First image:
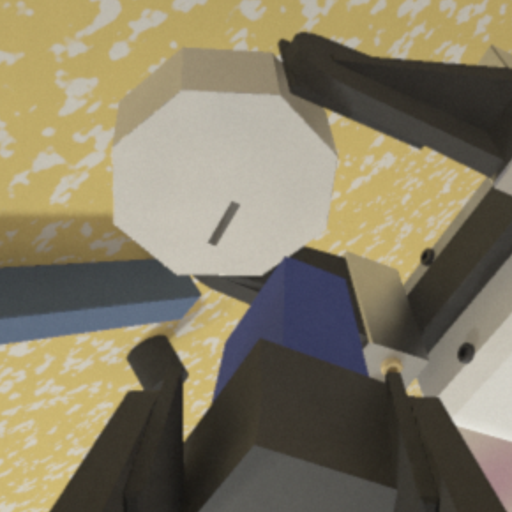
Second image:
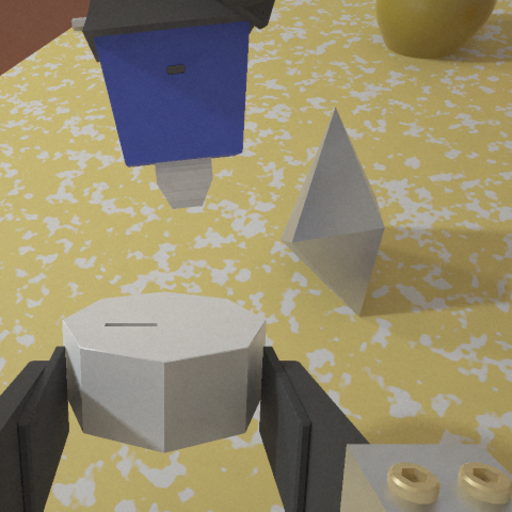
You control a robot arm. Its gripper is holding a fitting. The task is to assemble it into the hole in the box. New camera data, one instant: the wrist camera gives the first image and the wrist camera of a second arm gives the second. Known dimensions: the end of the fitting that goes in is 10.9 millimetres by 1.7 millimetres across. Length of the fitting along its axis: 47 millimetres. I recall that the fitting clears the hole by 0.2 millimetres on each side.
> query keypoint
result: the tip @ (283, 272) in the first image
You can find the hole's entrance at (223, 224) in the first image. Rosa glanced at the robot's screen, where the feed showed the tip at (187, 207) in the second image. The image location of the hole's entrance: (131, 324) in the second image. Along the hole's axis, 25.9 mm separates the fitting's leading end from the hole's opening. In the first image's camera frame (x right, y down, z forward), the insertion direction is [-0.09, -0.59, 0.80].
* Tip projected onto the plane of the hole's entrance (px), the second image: (186, 332)
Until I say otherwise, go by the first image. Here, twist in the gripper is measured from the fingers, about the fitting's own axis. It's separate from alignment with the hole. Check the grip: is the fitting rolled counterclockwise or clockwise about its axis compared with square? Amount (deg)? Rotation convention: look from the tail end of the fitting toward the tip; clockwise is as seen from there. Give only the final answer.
26° clockwise
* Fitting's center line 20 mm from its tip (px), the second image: (176, 103)
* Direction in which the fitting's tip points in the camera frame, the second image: [0.11, 0.98, 0.14]
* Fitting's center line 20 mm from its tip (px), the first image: (281, 363)
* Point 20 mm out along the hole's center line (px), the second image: (129, 233)
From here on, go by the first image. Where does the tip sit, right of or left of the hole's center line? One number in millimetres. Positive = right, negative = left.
10.0
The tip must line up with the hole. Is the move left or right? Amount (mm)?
10.0 mm left
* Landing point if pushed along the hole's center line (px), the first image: (271, 187)
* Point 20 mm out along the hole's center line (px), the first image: (227, 289)
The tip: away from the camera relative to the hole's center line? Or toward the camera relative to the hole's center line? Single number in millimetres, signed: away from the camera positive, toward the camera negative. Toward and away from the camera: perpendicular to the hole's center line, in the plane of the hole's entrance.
-7.6
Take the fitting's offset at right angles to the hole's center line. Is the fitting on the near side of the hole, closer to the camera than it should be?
Yes
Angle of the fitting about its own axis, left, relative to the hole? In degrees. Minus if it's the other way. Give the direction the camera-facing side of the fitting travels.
1
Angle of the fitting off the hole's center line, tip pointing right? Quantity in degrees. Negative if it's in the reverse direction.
6
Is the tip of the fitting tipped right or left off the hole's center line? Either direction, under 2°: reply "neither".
Right
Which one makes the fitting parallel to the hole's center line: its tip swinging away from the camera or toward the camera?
Away
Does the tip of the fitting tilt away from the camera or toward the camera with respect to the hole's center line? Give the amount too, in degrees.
3° toward
